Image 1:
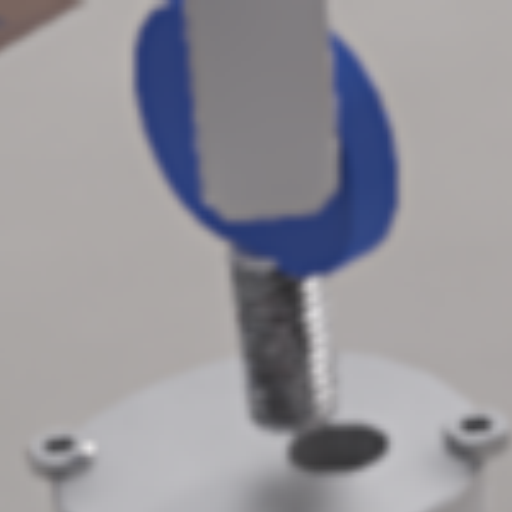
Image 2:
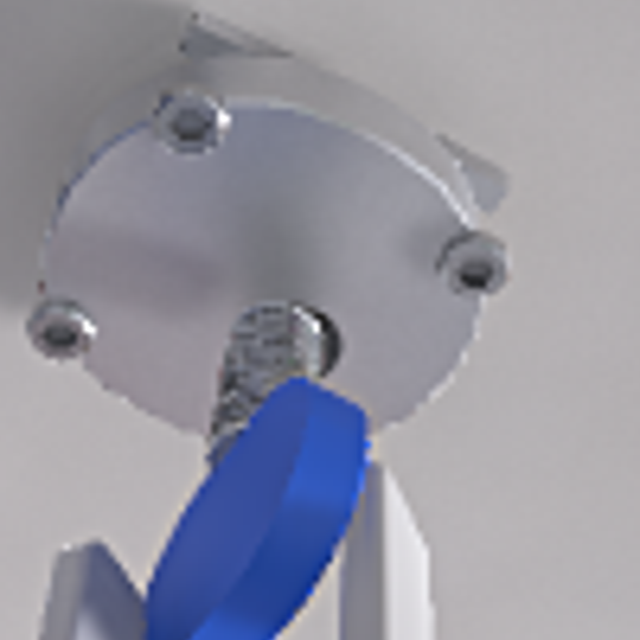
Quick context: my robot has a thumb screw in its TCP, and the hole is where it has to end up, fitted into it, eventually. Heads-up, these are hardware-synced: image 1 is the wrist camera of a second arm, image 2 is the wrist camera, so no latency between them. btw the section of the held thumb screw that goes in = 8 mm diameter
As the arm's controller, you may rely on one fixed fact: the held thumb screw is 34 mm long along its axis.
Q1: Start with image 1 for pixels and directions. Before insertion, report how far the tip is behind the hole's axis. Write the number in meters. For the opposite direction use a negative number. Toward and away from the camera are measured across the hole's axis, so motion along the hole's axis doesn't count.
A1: 0.0004
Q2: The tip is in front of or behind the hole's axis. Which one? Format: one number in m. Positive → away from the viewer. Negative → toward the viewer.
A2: 0.0004
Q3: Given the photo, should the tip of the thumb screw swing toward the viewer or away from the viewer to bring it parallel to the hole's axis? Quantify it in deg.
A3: Toward, 3.4°
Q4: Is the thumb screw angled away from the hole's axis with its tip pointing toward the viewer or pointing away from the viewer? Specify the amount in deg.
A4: Away, 3.4°
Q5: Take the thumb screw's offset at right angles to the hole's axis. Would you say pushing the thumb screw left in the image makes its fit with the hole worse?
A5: Yes
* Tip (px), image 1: (293, 410)
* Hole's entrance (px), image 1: (337, 447)
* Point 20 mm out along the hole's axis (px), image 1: (323, 220)
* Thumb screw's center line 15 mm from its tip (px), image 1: (275, 245)
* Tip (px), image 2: (277, 338)
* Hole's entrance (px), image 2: (290, 345)
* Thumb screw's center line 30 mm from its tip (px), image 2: (233, 604)
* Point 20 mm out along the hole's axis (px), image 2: (282, 506)
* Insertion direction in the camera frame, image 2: [0.11, -0.72, 0.69]
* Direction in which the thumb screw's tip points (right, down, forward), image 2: [0.17, -0.72, 0.68]
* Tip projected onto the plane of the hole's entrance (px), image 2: (278, 312)
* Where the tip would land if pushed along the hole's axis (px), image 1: (296, 449)
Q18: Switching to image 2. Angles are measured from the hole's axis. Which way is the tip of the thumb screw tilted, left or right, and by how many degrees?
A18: Right, 3.7 degrees
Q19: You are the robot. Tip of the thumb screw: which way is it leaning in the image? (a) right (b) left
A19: a
